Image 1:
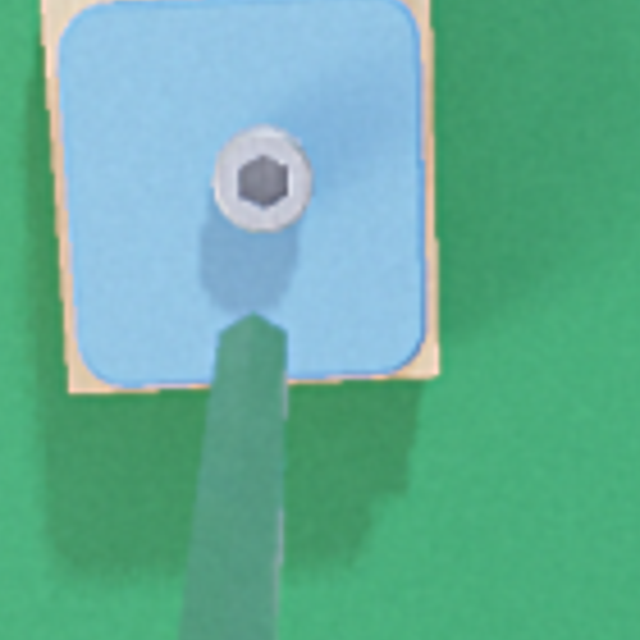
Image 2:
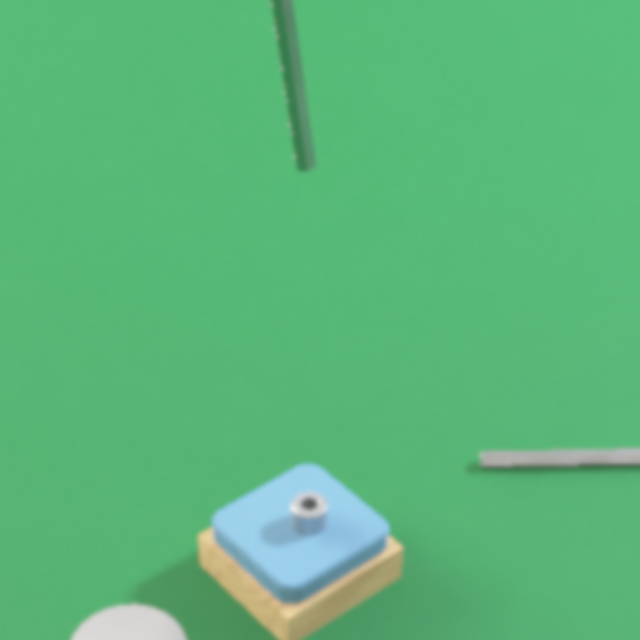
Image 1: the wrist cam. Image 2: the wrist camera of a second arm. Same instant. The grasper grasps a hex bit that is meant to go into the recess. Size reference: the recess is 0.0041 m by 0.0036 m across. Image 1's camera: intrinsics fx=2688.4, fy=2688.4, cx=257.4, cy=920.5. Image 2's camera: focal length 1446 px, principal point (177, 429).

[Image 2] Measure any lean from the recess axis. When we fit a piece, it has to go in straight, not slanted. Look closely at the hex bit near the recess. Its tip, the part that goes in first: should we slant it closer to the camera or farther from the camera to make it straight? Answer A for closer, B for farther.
A
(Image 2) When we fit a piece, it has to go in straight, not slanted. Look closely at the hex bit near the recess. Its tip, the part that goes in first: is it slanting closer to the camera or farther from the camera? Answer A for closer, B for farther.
B
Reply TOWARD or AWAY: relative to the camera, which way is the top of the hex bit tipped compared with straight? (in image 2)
TOWARD
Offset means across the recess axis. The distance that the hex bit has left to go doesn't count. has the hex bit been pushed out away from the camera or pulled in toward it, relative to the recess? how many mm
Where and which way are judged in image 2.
pushed out away from the camera, 2.1 mm
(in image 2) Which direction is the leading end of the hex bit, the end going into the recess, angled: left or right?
right
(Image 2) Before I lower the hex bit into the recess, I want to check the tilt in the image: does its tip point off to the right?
Yes
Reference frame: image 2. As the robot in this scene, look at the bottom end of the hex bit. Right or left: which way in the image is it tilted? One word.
right
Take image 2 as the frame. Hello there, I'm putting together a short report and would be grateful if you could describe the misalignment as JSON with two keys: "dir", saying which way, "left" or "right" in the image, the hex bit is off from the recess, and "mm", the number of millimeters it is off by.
{"dir": "left", "mm": 1.0}
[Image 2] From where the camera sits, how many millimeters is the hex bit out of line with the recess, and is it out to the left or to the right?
1.0 mm, to the left
